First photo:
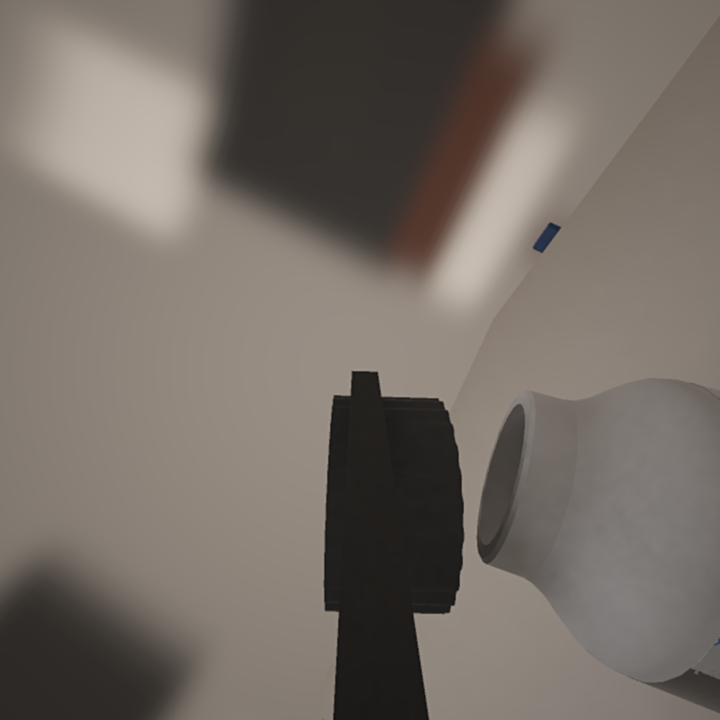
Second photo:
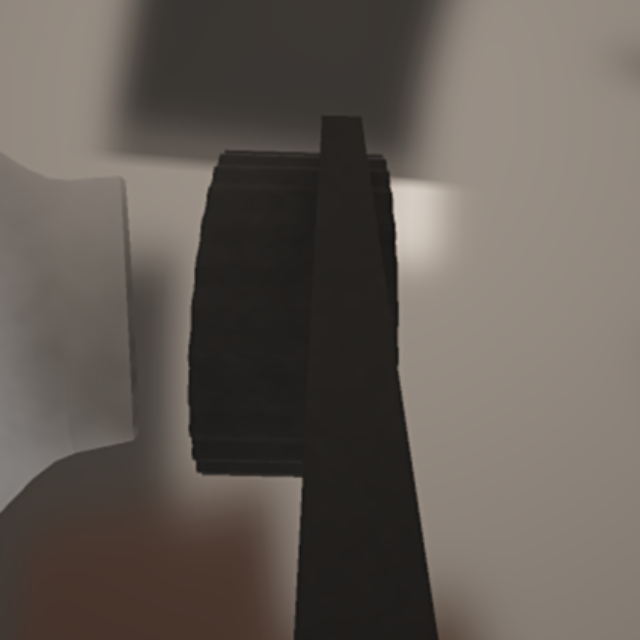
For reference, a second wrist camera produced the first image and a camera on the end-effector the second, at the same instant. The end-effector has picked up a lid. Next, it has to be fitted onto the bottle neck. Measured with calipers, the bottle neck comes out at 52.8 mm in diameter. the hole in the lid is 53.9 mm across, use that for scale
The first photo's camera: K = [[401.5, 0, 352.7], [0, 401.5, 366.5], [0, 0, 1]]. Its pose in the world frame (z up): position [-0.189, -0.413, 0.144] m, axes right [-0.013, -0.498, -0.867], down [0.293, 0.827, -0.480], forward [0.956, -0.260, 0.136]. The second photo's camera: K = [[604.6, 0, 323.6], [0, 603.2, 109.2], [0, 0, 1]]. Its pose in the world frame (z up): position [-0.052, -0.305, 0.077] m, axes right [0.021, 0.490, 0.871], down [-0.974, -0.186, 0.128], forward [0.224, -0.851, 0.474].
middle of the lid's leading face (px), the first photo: [435, 497]
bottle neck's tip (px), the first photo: [500, 471]
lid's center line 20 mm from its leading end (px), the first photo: [369, 495]
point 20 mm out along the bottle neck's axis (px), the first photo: [436, 451]
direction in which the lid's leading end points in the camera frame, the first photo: [1.00, 0.03, 0.01]
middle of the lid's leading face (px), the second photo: [220, 299]
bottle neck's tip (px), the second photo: [131, 299]
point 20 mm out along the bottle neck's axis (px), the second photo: [225, 286]
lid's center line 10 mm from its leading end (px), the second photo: [270, 301]
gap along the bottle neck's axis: 16.6 mm
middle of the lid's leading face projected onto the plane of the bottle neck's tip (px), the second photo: [132, 313]
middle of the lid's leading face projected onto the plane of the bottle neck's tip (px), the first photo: [491, 516]
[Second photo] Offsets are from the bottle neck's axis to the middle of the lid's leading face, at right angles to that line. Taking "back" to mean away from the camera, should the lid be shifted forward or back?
back
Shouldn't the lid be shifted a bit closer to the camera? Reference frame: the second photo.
No
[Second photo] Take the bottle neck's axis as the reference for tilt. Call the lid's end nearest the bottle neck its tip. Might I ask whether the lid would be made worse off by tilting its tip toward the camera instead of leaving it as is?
No
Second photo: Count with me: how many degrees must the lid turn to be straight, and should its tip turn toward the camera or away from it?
17 degrees, toward the camera.
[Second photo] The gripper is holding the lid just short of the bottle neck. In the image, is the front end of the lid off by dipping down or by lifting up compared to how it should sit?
up
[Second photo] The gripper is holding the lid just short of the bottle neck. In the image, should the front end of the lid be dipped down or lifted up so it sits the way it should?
down
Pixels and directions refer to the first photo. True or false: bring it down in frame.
False
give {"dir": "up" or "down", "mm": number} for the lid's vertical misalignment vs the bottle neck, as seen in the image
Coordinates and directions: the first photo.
{"dir": "down", "mm": 13.3}
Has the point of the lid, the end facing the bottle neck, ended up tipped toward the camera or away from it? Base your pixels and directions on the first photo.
Away from it
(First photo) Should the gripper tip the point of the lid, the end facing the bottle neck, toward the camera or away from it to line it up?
Toward the camera
